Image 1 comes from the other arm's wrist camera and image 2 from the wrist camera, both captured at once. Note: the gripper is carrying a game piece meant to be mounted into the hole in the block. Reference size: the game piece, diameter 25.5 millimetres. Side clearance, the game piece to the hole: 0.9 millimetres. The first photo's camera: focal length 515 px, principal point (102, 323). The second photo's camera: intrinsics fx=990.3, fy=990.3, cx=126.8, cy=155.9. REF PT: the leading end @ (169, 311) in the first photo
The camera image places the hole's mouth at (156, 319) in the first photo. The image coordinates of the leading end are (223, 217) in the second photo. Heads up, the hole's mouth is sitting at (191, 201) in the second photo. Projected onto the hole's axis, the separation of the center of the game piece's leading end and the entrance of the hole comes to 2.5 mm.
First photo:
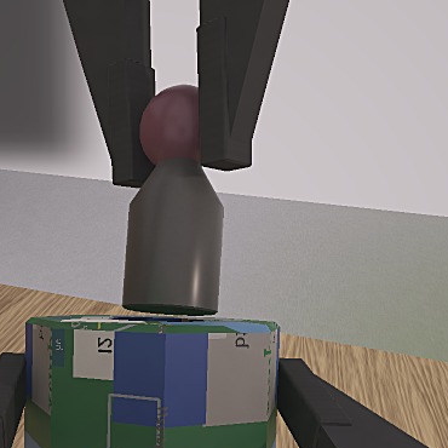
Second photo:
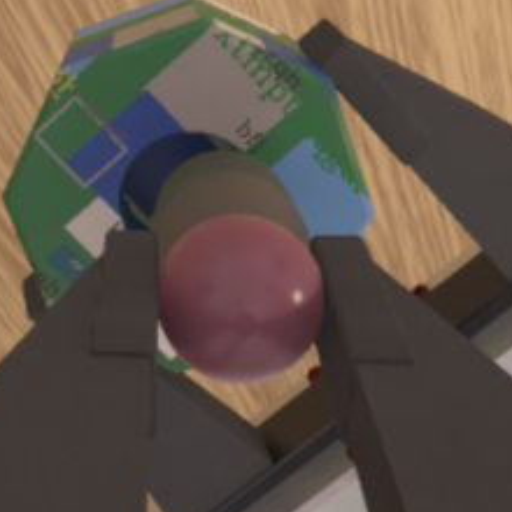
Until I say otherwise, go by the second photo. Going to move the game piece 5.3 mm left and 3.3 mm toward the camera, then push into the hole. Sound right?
Not yet. Swing the game piece's rear end 7 degrees away from the camera, pivoting on its leading end. Then make that move, and push it straight in.
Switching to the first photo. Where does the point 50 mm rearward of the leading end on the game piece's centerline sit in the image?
(181, 129)
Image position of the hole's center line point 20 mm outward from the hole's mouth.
(158, 247)
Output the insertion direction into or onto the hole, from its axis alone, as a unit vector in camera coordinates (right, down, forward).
[-0.02, 1.00, 0.05]
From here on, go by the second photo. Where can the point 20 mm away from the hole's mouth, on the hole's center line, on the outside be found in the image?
(196, 239)
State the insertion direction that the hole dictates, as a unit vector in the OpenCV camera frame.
[0.02, -0.27, 0.96]
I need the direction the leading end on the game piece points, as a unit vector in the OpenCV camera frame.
[0.05, -0.16, 0.99]
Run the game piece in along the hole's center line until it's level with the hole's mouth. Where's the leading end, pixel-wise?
(222, 213)
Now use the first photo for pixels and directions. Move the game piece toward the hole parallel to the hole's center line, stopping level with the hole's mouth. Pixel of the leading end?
(168, 320)
